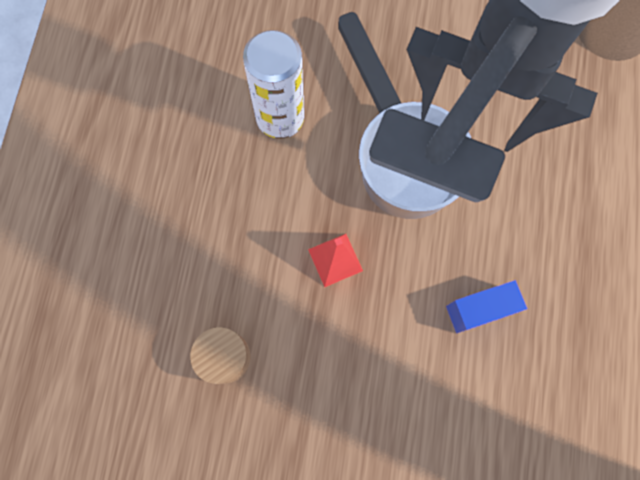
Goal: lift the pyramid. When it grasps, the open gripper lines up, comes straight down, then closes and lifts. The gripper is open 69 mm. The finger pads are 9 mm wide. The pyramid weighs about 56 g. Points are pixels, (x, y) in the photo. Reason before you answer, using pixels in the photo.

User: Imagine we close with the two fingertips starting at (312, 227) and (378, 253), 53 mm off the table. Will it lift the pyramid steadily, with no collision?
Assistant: Way in: clear.
The fingers overlap it by 23 mm from their tips.
They meet a corner or a slope.
That's too steep for friction to hold.
Answer: No.
